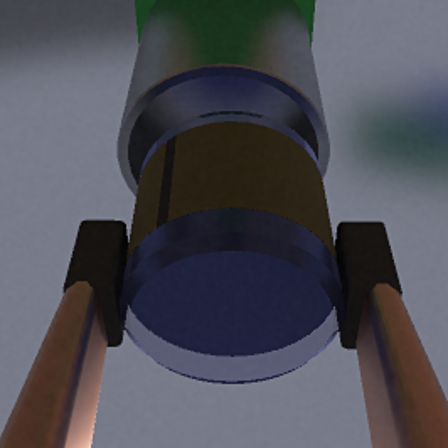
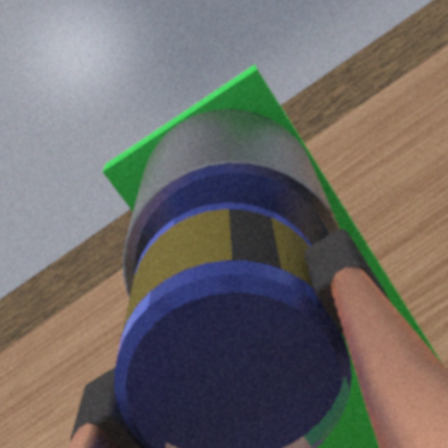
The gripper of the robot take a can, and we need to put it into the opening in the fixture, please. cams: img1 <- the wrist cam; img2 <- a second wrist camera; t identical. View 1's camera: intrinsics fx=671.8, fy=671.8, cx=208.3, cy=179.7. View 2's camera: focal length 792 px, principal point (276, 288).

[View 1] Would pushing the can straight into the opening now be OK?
Not yet. Move the can 1.7 mm left. Then slide it straight in.
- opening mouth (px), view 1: (222, 158)
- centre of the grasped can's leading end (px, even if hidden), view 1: (230, 181)
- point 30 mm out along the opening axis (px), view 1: (221, 255)
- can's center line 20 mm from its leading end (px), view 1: (230, 248)
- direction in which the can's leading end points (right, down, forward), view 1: [0.02, -0.62, 0.78]
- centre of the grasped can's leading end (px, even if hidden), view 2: (229, 289)
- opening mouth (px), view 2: (235, 269)
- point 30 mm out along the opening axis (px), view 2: (240, 336)
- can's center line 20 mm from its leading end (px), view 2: (232, 336)
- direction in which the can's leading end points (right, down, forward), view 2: [-0.07, -0.42, 0.91]
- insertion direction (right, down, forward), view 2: [-0.08, -0.41, 0.91]
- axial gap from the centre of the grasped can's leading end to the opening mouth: 8.1 mm
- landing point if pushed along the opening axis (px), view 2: (228, 273)
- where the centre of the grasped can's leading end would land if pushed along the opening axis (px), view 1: (230, 158)
